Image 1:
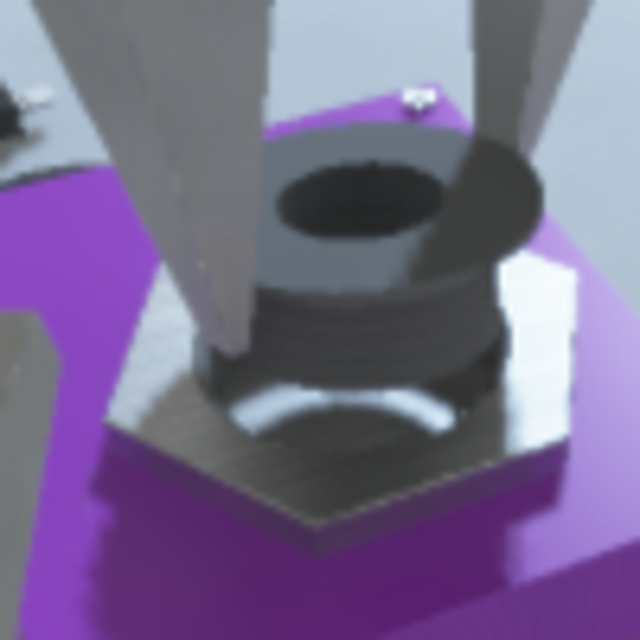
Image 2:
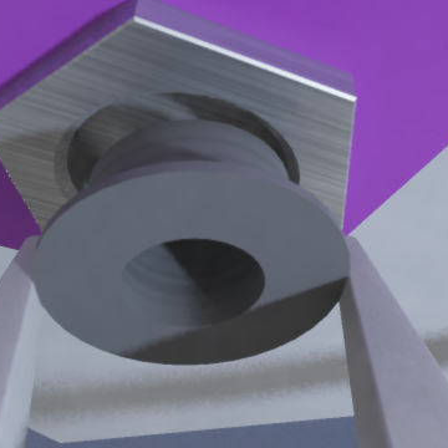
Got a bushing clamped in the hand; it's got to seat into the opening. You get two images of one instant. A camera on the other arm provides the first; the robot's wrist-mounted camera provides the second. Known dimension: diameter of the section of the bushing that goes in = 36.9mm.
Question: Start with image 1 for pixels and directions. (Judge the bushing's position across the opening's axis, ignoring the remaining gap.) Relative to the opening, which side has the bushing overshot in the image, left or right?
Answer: Right

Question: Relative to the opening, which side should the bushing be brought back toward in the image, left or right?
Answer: Left

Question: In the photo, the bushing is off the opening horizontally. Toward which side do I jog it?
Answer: The left side

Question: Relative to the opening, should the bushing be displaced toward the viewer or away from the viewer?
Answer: Toward the viewer

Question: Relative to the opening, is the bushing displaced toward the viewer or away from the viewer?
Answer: Away from the viewer

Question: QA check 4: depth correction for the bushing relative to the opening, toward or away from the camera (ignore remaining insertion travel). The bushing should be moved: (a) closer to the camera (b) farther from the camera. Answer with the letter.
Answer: a

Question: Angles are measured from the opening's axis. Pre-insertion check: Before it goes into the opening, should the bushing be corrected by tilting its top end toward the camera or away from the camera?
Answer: Its top end should be tilted 8.2° toward the camera.

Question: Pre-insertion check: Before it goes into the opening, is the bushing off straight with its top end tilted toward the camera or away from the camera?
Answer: Its top end is tilted 8.2° away from the camera.
